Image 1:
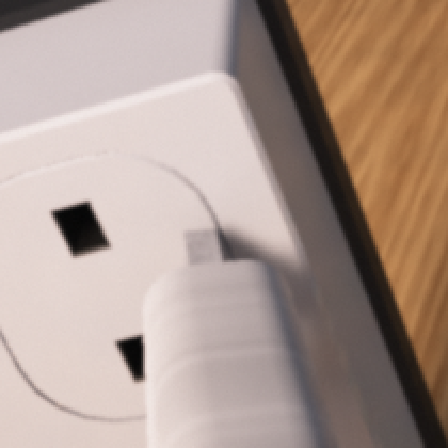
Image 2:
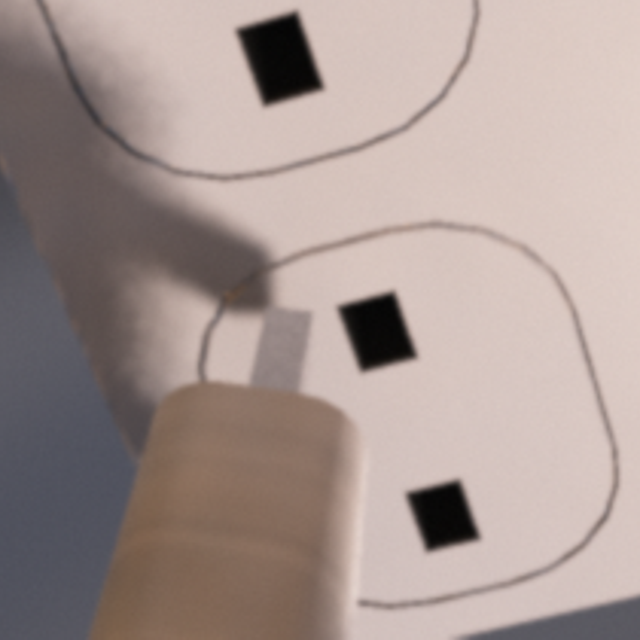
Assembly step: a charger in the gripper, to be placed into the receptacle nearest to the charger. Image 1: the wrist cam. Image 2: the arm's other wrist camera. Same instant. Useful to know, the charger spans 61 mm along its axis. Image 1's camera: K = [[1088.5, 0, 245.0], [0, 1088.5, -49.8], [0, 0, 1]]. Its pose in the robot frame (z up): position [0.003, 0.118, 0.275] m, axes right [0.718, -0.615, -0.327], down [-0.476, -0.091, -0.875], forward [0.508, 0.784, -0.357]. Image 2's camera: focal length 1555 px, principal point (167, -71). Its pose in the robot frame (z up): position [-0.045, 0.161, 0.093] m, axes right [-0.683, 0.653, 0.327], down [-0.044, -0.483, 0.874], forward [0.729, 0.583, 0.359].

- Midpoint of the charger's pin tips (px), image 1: (200, 322)
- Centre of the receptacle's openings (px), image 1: (113, 295)
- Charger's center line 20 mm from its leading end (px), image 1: (220, 436)
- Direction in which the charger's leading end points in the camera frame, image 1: [-0.15, -0.32, 0.93]
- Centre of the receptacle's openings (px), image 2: (411, 426)
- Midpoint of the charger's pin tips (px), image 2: (285, 429)
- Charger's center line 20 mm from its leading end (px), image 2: (250, 615)
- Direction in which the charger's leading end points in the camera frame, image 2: [0.20, -0.44, 0.87]
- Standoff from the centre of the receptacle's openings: 3 mm
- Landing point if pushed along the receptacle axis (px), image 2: (284, 409)
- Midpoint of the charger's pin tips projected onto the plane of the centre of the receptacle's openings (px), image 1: (201, 307)
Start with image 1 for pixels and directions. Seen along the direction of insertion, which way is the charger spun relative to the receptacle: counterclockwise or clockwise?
It's spun clockwise.
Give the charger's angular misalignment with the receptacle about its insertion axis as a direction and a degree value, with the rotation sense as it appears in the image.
clockwise 19 deg
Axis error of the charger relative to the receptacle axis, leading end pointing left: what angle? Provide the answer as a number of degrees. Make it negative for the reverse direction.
10
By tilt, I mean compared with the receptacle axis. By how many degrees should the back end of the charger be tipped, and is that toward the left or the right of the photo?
10°, toward the left.
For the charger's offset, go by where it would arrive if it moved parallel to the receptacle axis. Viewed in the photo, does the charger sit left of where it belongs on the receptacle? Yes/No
No
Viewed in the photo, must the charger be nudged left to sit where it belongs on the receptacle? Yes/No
Yes
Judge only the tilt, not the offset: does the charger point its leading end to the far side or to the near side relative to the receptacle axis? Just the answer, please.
Far side
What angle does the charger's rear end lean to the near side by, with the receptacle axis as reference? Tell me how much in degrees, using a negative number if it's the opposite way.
5
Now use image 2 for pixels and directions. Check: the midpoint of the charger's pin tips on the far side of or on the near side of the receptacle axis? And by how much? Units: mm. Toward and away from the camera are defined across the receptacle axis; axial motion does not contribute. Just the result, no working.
Near side, 3 mm
